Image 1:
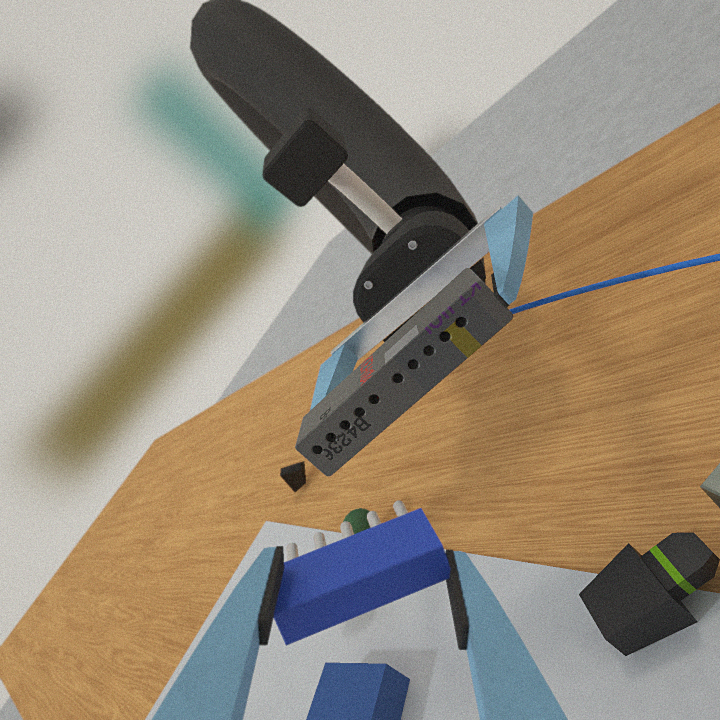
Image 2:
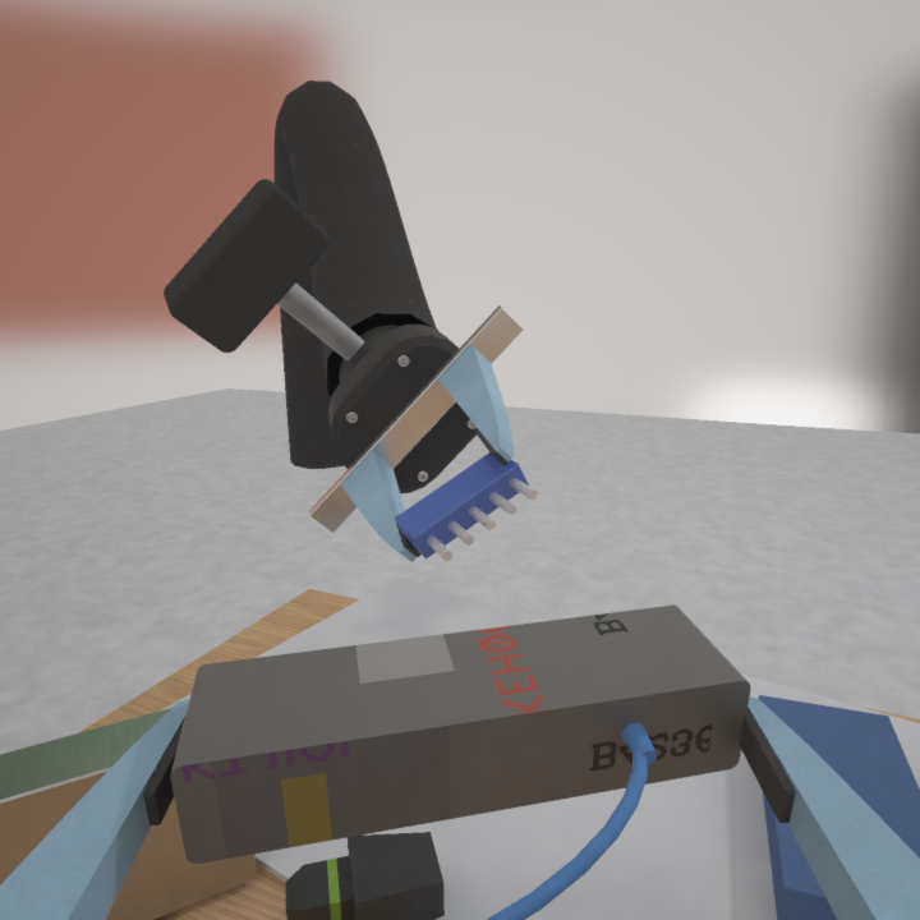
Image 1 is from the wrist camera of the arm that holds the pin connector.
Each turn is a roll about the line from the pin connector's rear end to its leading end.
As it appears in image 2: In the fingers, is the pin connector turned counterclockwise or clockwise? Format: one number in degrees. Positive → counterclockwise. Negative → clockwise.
-19

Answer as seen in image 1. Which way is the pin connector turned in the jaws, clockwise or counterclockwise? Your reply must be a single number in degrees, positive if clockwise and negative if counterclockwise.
-19

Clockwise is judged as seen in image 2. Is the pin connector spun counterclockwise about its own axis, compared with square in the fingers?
No

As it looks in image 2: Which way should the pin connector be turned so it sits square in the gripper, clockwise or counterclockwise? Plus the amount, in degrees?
Counterclockwise, 19 degrees
